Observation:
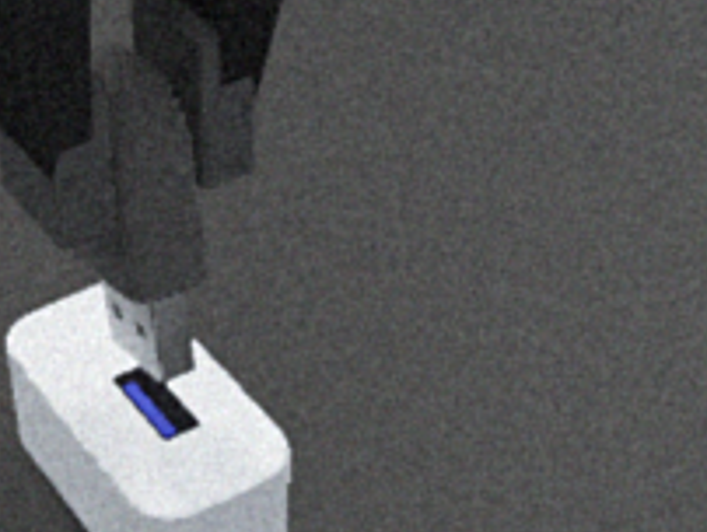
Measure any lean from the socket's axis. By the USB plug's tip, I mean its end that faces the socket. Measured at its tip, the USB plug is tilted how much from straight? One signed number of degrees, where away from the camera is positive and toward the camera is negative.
-10.7°
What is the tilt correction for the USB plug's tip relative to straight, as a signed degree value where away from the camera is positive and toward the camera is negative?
+10.7°
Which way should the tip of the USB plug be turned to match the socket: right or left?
Left
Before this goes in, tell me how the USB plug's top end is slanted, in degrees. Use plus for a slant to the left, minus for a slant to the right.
+4.7°
